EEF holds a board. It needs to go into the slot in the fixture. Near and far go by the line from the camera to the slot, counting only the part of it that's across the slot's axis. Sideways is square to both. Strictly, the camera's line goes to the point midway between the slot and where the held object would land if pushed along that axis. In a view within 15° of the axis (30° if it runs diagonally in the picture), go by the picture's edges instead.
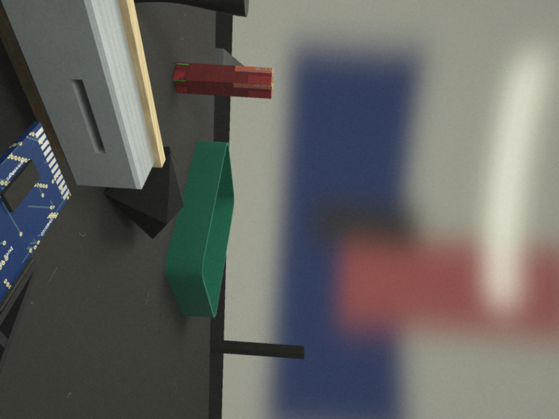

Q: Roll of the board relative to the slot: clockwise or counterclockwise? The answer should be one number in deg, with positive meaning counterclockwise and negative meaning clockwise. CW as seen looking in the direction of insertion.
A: -1
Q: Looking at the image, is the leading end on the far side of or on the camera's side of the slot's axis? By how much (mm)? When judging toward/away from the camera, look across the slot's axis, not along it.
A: Camera's side, 1.8 mm
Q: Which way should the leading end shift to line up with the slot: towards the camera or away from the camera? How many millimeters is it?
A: Away, 1.8 mm
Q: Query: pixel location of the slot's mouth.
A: (89,119)
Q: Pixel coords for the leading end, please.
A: (54,160)
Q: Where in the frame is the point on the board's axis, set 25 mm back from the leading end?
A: (6,222)
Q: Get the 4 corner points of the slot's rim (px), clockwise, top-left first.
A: (70,79), (82,79), (106,153), (95,152)
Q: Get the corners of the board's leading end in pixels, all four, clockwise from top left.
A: (34,121), (40,121), (71,194), (66,194)
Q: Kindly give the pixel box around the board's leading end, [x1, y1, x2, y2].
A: [34, 121, 71, 194]
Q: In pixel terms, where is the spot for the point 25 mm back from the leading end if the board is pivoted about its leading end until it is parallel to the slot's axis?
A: (6,222)
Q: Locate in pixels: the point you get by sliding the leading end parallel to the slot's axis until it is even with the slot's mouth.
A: (90,114)
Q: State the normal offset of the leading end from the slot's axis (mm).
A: 1.9 mm
